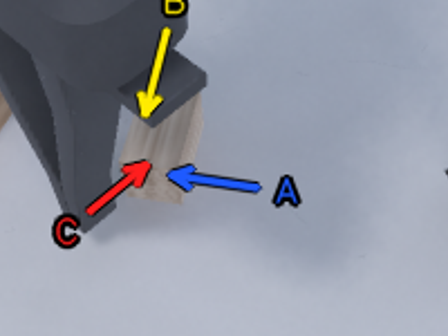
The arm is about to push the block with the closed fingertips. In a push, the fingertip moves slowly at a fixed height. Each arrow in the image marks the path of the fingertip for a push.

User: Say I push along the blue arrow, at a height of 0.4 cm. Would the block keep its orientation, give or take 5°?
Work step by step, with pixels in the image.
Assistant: The push goes from (256, 187) to (172, 175).
In the image, it goes mostly left.
The center of mass is at (163, 142). Projected to the push's height, it's at (165, 154).
The push's line passes below the center of mass.
Pushing left, below the center of mass, turns it clockwise.
Answer: No.
